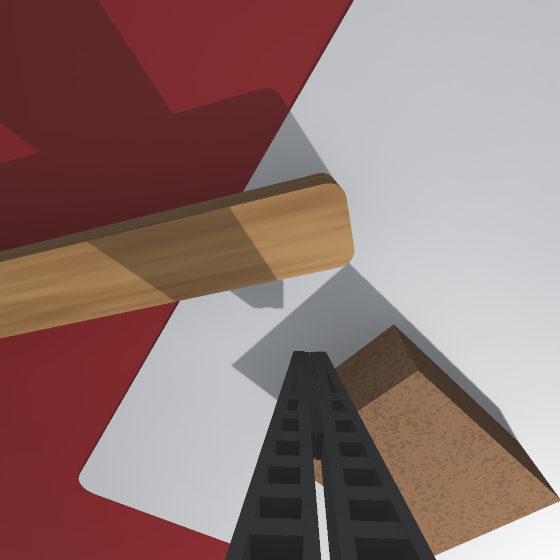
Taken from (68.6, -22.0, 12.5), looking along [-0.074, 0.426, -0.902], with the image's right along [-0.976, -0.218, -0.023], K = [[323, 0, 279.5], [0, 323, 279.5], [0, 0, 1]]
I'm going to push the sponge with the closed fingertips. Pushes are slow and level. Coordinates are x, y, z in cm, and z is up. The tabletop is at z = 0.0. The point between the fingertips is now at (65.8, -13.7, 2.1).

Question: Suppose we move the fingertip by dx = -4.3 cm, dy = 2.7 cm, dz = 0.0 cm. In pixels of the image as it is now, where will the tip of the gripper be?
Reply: (385, 427)

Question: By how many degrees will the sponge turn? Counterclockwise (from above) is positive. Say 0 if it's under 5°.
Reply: 0

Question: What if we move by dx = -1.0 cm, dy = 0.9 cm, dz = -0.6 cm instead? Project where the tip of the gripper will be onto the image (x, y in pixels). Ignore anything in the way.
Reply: (324, 374)

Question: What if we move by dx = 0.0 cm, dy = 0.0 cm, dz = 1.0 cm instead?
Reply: (310, 382)

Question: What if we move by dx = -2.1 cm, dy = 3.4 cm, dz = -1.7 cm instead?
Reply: (329, 399)

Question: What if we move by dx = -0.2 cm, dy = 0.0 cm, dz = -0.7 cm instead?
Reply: (313, 354)
